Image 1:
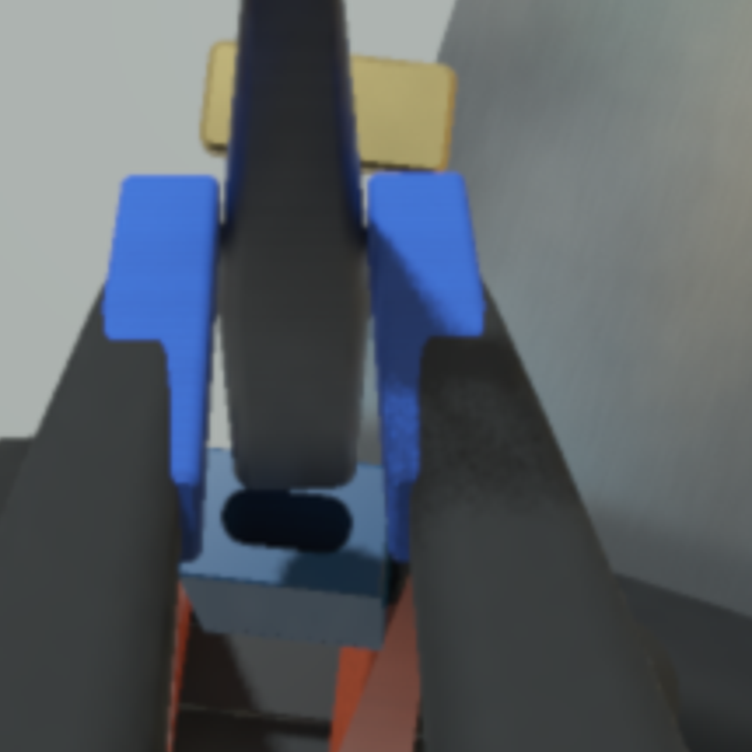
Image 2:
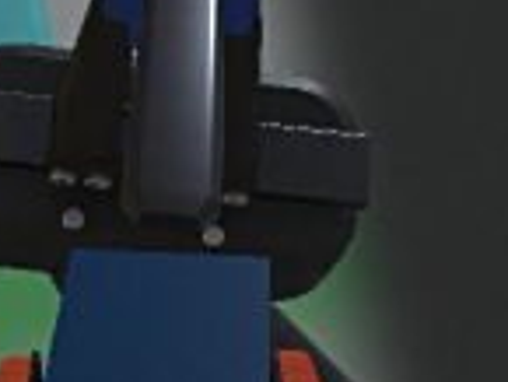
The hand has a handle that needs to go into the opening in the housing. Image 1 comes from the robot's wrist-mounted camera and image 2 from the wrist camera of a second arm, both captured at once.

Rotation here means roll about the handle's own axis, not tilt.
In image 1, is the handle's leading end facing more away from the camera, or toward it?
away
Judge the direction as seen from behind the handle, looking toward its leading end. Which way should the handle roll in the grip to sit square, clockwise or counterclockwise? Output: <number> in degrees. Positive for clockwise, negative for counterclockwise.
0.0
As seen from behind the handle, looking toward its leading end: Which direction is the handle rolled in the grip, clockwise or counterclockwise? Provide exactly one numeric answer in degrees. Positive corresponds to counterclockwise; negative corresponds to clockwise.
0.0
